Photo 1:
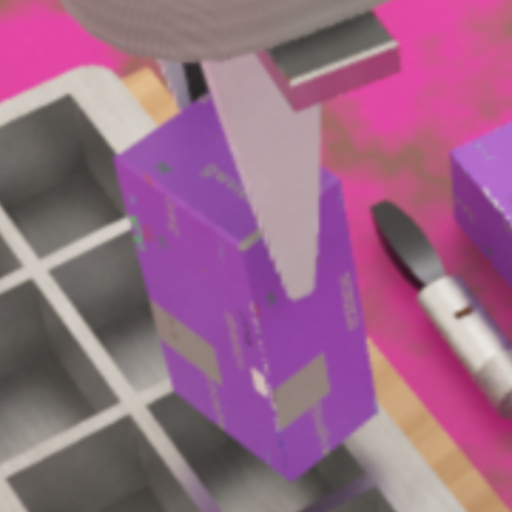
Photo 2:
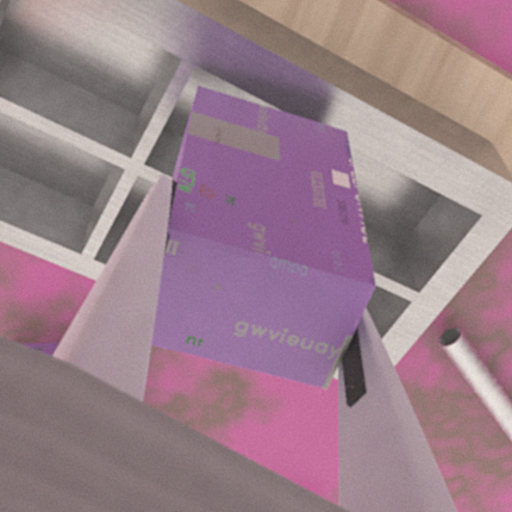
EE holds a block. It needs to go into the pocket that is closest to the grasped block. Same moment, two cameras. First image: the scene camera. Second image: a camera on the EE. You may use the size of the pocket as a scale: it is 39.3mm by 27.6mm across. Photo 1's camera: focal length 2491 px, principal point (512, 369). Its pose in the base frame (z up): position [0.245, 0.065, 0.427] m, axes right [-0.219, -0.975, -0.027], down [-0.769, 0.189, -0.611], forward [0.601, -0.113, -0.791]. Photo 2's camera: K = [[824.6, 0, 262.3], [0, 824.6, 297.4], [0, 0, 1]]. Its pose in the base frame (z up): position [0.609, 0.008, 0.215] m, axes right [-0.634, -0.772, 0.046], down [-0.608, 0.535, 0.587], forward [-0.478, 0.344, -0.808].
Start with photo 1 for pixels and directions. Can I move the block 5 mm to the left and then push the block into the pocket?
No. Tilt the block's back end 4° nearer to the camera, pivoting on its tip. Twist it 12° clockwise, as seen from its back end. Then make that move, and guide it straight in.
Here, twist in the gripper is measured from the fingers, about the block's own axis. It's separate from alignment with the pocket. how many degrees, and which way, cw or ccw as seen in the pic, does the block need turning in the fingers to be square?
19° cw
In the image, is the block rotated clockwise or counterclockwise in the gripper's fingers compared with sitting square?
counterclockwise
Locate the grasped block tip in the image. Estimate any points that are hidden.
(275, 403)
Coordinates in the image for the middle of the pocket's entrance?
(254, 439)
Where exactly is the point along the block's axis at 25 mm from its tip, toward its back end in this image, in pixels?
(257, 317)
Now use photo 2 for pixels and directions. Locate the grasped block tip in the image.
(258, 152)
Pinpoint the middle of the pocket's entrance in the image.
(243, 153)
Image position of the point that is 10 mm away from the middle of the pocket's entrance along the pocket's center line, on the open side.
(244, 173)
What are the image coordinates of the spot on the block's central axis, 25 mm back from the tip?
(256, 203)
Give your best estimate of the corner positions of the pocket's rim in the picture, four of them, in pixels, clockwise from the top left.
(195, 65), (343, 142), (284, 230), (143, 164)
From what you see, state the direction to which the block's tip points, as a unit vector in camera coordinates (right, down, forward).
[0.01, -0.56, 0.83]
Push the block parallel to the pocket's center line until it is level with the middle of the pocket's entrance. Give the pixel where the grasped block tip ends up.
(256, 137)
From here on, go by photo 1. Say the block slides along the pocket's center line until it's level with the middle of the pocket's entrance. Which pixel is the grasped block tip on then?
(279, 429)
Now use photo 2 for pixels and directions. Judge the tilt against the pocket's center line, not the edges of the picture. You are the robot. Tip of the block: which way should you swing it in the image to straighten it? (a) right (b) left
b
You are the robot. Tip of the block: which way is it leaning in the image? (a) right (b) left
a
